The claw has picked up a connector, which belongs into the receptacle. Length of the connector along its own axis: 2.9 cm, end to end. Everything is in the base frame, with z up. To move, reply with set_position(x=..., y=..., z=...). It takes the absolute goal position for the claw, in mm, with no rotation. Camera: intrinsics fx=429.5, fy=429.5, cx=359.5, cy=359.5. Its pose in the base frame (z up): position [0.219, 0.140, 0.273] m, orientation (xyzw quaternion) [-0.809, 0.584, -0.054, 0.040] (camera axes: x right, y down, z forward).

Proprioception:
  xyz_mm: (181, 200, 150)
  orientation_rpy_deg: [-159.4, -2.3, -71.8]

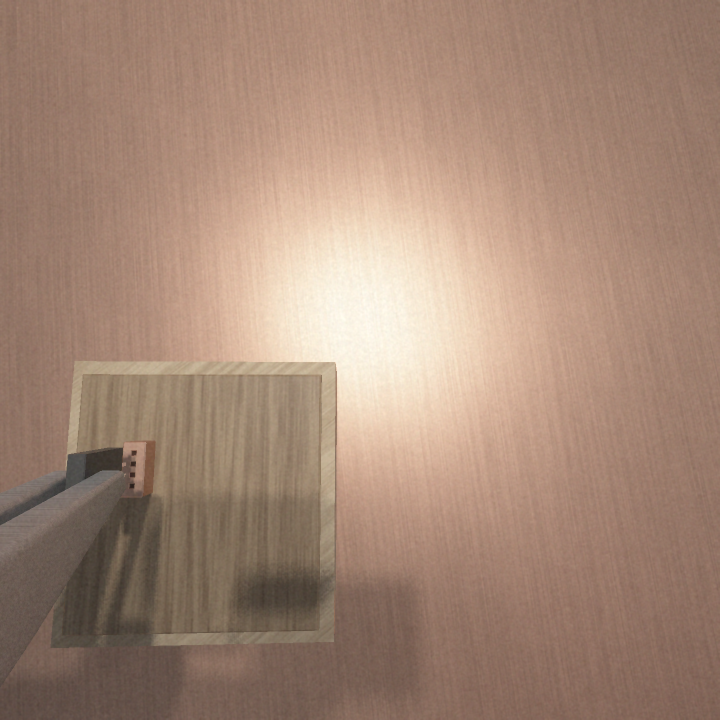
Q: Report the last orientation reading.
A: [-159.4, -2.3, -71.8]

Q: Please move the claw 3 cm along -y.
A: set_position(x=181, y=170, z=150)

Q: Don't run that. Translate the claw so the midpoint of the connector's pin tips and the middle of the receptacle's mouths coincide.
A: set_position(x=181, y=199, z=146)
